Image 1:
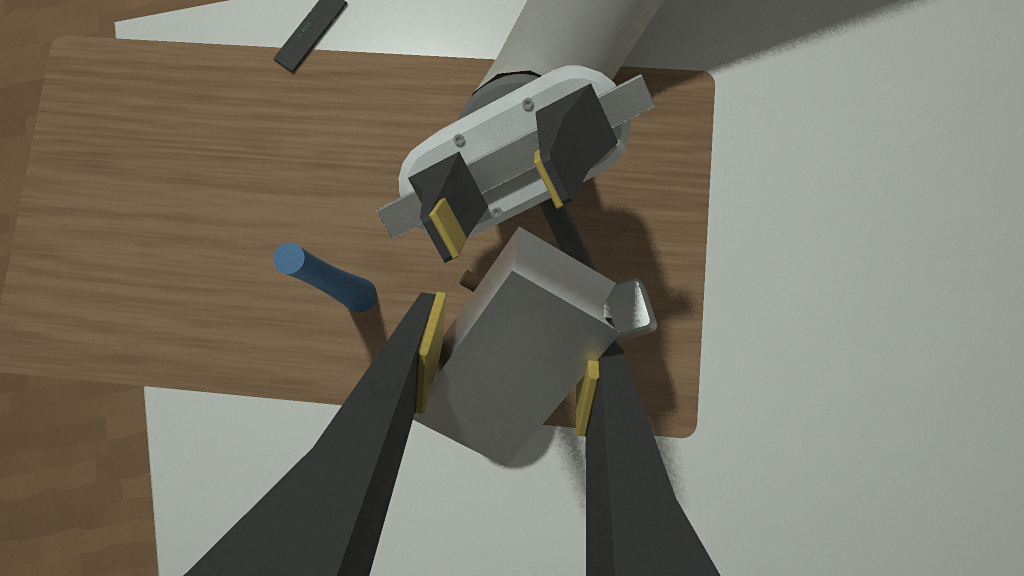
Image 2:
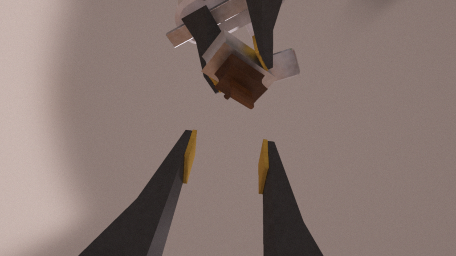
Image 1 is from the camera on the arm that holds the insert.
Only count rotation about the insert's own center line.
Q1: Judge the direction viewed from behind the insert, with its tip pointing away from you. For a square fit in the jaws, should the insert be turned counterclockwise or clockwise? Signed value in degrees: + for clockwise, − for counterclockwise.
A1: -25
